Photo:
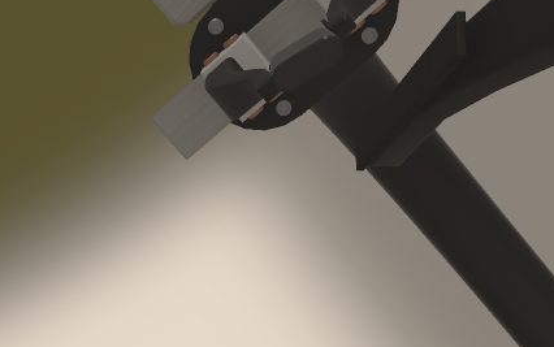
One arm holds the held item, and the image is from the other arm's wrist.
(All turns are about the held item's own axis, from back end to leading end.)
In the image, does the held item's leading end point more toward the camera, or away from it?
Toward
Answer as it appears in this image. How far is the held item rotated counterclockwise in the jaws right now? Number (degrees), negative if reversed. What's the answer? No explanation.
-9
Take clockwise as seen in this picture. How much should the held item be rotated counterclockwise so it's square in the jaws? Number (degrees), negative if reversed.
9
